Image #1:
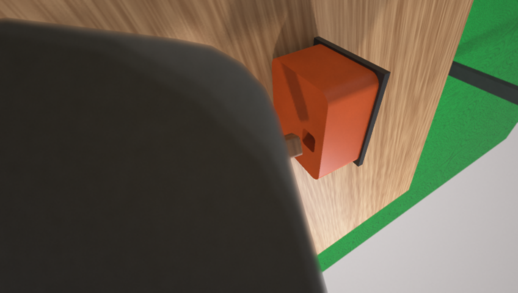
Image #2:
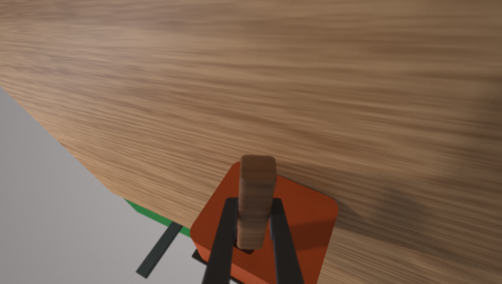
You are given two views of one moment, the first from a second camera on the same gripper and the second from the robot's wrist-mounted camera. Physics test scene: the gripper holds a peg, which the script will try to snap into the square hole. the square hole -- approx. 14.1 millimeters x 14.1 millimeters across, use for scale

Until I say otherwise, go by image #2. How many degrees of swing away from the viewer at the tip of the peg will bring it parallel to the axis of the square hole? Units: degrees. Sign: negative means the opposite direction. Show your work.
If it were straight, the peg would be seen about 19° from end-on
It's seen about 25° from end-on
Its tail end leans 25 - 19 = 6° away from the viewer, so its tip points toward the viewer
Answer: 6
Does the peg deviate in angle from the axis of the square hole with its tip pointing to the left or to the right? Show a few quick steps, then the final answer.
Tip at (250, 237)
50 mm back along its center line: (256, 179)
If it were straight, that would be at (250, 190)
The difference has a component of 6.8 px to the right
At about 2.67 px/mm, that's 6.8 / 2.67 = 2.5 mm
Its tail end leans asin(2.5 / 50) = 3° that way, so its tip points to the left
Answer: left
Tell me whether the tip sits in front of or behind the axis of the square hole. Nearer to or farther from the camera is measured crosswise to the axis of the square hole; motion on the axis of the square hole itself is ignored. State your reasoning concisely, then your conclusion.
Image #2: tip at (250, 237), square hole at (245, 238)
Image #1: tip at (297, 143), square hole at (308, 140)
Let g be the gap along the axis, d the offset away from image #2's camera, and s the offset to the right in image #2
s ≈ 2.3 mm
In image #2 it looks 0.5 mm out along the axis: 0.32 g + 0.95 d - 0.02 s = 0.5
In image #1 it looks 7.2 mm out along the axis: 0.89 g + 0.43 d - 0.17 s = 7.2
Solving: g = 9.9 mm, d = -2.7 mm
Answer: in front
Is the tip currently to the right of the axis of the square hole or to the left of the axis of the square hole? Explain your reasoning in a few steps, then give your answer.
Tip at (250, 237), square hole at (245, 238)
Gap along the axis ≈ 9.8 mm
Pushed straight in, it lands at (250, 243)
Its miss has a component of 4.1 px to the right
Scale that way ≈ 1.79 px/mm
Offset = 4.1 / 1.79 = 2.3 mm
Answer: right
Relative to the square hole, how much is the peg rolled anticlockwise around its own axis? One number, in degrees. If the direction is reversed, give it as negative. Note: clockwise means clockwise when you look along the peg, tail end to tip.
26
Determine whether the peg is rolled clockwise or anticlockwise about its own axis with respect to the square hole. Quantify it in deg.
26° anticlockwise
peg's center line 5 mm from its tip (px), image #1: (290, 145)
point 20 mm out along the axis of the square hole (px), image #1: (283, 151)
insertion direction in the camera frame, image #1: [0.88, -0.38, 0.29]
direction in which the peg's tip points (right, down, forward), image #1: [0.92, -0.31, 0.22]
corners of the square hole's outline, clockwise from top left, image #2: (240, 221), (262, 232), (251, 256), (228, 244)
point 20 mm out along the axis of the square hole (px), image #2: (245, 224)
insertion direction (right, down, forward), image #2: [-0.01, 0.63, 0.78]
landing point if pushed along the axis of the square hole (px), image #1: (309, 137)
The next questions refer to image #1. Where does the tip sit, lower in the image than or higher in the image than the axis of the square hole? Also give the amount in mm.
1.2 mm higher
